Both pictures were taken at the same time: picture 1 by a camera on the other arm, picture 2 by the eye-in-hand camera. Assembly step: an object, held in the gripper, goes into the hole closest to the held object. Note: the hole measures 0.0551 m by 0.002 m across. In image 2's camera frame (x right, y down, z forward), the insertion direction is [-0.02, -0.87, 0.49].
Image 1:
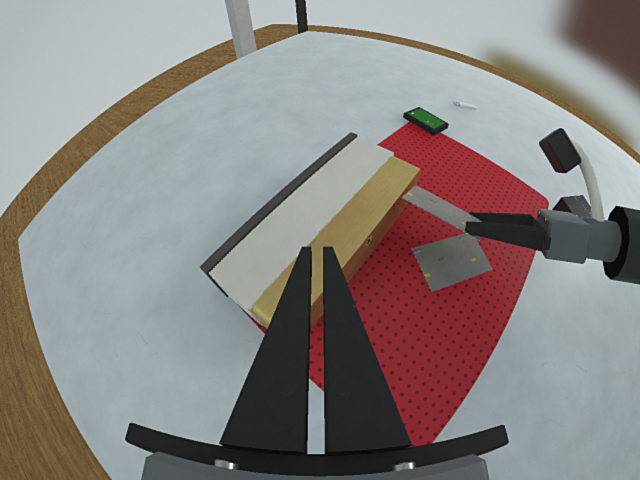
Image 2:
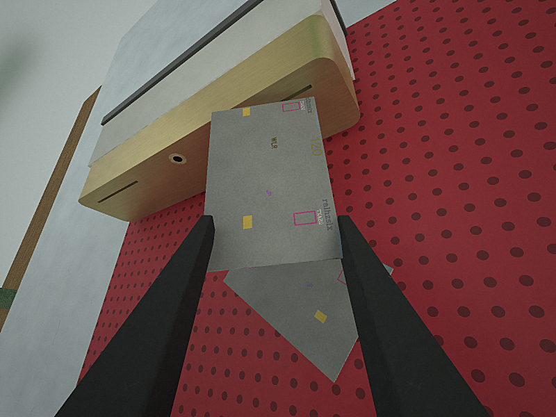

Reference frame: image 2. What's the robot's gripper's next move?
Swing the object's rear end 2° to the left, pivoting on its leading end. Twist it 25° anticlockwise, as seen from its rear end. Shift the object 2.3 mm to the right and 6.4 mm further from the camera. Then guide it straight in.
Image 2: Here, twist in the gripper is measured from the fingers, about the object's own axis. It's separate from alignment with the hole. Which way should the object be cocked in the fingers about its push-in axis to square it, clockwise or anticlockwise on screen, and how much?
clockwise, 8°
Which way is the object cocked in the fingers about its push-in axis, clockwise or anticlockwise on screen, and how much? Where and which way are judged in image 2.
anticlockwise, 8°
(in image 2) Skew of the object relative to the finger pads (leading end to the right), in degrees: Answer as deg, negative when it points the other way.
-4
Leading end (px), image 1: [409, 190]
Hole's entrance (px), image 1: [404, 194]
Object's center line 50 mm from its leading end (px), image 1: [451, 213]
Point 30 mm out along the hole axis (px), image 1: [429, 207]
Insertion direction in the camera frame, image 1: [-0.79, -0.49, 0.37]
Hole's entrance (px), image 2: [266, 110]
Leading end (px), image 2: [262, 104]
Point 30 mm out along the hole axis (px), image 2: [266, 152]
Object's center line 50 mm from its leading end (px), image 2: [266, 184]
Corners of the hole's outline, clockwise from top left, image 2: [227, 129], [309, 84], [311, 87], [230, 132]
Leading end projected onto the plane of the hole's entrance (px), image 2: [262, 100]
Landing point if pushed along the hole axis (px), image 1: [406, 189]
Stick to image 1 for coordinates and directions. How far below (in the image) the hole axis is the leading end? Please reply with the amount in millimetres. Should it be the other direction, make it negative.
-6.0
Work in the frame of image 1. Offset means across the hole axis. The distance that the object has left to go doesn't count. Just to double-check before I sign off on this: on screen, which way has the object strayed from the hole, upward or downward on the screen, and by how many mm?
Upward, 6.0 mm
